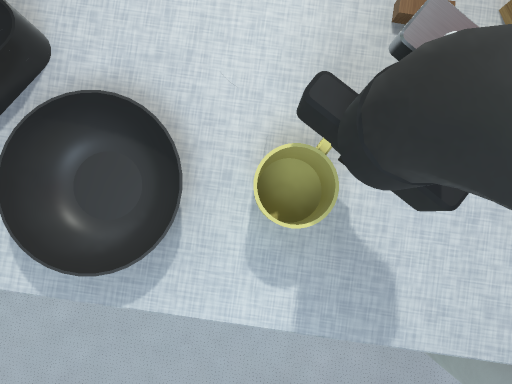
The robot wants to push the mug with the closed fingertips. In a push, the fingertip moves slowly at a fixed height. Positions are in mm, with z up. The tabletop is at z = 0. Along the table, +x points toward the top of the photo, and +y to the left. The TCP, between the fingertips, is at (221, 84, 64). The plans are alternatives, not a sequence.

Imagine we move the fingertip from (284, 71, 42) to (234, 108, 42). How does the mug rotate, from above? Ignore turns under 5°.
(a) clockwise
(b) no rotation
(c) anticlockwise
b

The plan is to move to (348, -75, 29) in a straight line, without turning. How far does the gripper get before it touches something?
All the way

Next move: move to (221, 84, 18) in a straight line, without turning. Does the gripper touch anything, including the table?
Yes.
